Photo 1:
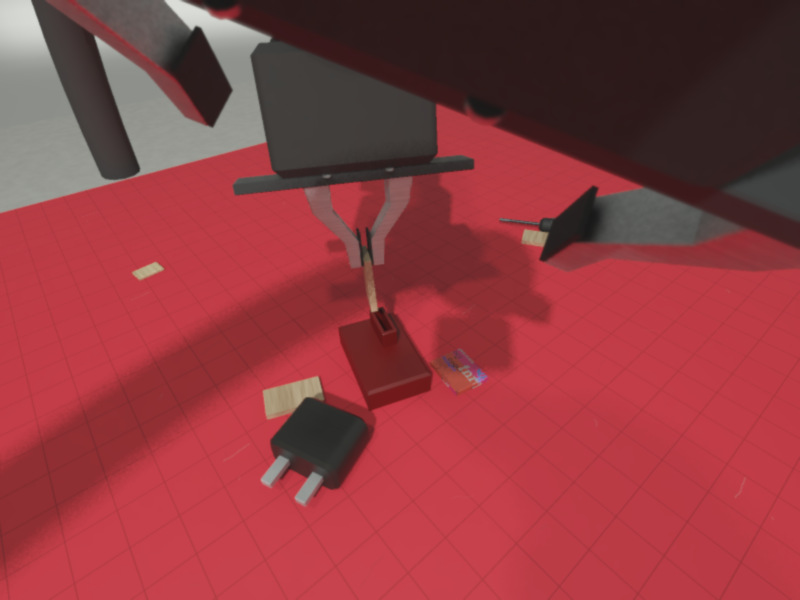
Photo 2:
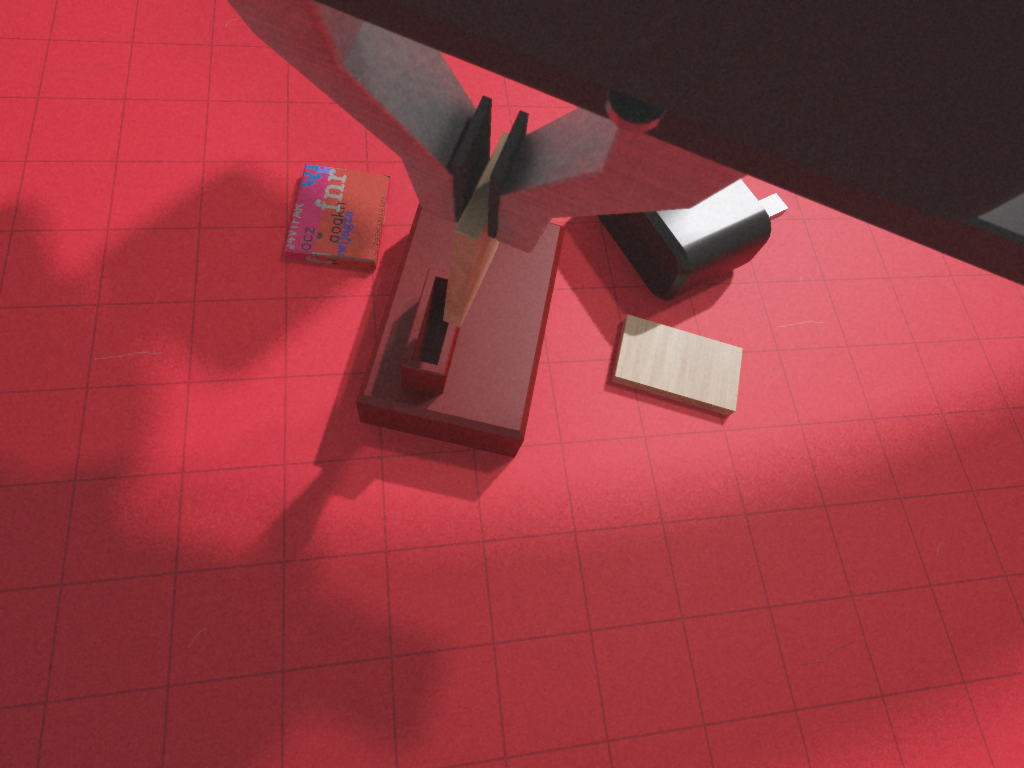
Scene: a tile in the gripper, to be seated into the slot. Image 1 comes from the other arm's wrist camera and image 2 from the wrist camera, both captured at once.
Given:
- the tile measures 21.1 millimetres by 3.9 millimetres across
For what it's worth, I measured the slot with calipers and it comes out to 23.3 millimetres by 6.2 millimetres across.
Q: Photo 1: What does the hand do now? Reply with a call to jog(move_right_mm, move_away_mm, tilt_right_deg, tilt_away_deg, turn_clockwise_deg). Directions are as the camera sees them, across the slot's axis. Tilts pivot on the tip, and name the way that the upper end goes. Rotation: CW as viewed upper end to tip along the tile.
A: jog(6.2, 2.8, 3, -4, -10)
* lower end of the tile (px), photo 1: (372, 302)
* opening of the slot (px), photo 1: (382, 319)
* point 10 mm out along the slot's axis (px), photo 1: (382, 308)
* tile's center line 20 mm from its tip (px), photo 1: (368, 276)
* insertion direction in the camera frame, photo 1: [0.02, 0.78, 0.63]
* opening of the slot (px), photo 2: (436, 319)
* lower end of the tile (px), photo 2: (470, 283)
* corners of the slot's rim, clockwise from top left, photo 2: (435, 276), (459, 282), (437, 365), (411, 359)
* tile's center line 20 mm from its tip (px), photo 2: (480, 235)
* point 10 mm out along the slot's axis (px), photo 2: (438, 298)
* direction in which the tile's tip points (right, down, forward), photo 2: [-0.15, 0.29, 0.94]
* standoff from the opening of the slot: 18.2 mm
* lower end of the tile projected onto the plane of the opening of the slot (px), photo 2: (464, 323)
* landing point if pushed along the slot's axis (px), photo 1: (373, 323)
